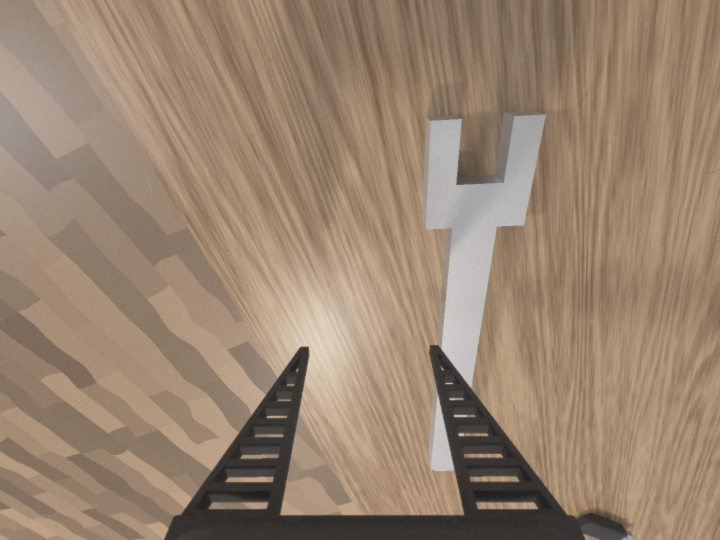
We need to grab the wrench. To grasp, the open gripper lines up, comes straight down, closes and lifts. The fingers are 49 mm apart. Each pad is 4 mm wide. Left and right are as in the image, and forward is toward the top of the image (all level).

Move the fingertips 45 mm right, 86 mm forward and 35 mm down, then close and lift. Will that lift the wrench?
No.
